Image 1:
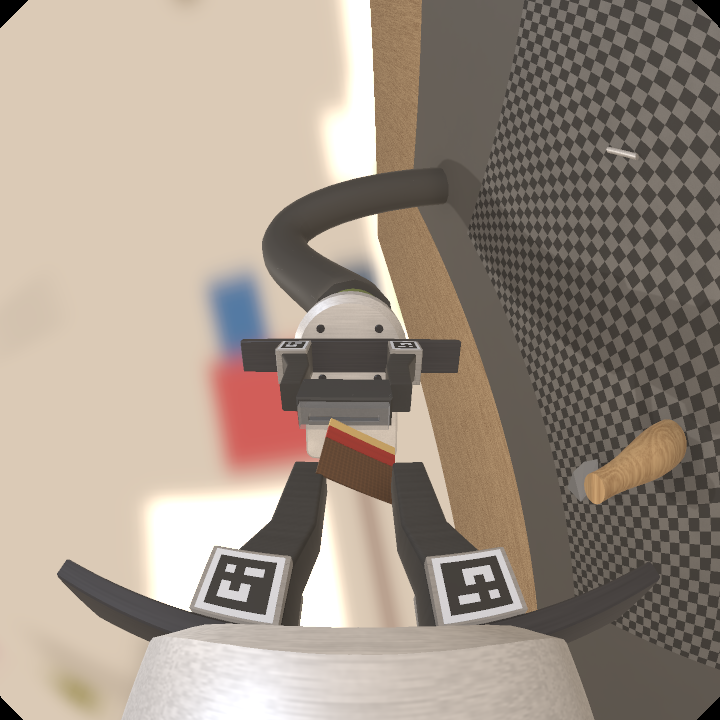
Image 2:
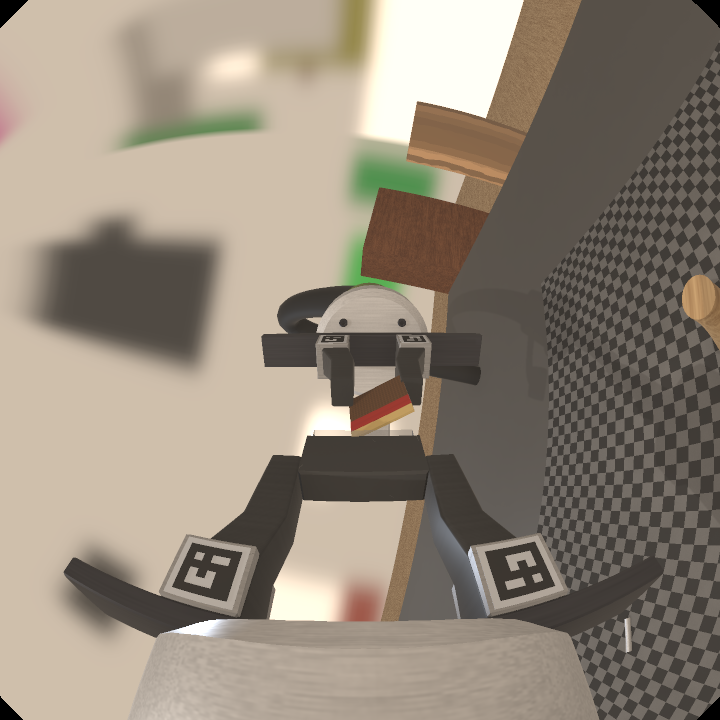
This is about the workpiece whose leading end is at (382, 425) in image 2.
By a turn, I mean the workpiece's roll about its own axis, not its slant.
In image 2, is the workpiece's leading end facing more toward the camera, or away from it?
toward
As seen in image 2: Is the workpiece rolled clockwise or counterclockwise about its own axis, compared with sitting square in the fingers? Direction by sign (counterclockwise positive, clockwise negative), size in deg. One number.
28
